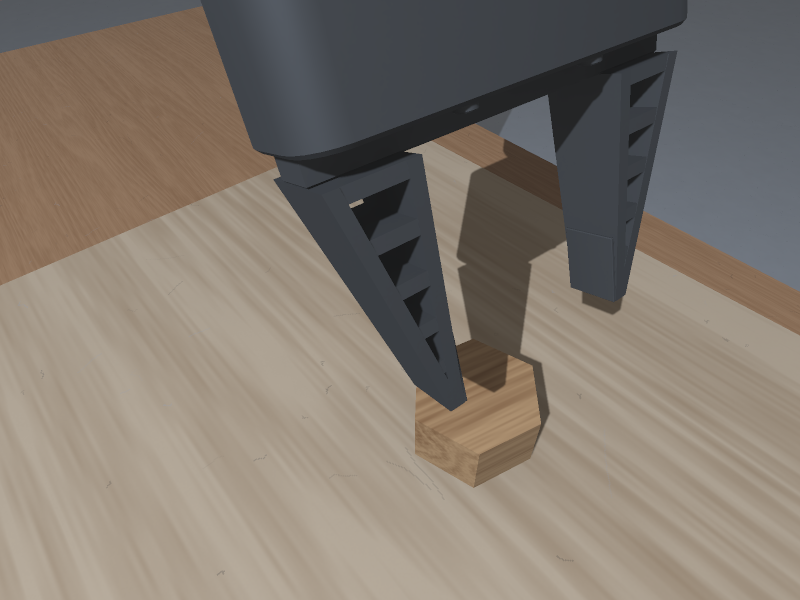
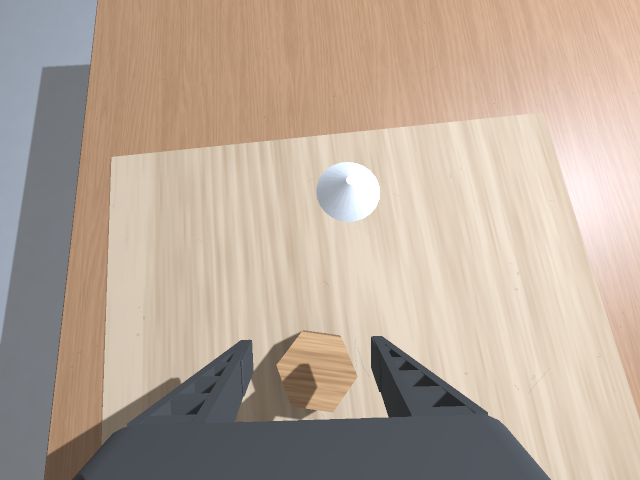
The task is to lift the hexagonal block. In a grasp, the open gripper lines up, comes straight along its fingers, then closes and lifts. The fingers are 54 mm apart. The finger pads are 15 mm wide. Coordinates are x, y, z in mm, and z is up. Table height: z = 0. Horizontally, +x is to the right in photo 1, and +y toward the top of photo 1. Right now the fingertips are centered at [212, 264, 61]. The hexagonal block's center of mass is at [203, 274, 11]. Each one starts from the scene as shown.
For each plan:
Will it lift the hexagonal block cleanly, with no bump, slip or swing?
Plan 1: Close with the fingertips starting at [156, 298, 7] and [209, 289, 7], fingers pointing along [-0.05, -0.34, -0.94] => No.
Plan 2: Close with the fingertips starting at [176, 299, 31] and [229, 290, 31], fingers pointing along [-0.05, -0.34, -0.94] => No.
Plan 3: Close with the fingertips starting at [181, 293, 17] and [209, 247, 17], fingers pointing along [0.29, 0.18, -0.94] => Yes.
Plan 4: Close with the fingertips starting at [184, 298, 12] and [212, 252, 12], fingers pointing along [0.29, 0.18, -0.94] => Yes.
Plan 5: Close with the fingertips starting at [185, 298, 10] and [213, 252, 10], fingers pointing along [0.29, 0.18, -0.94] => Yes.
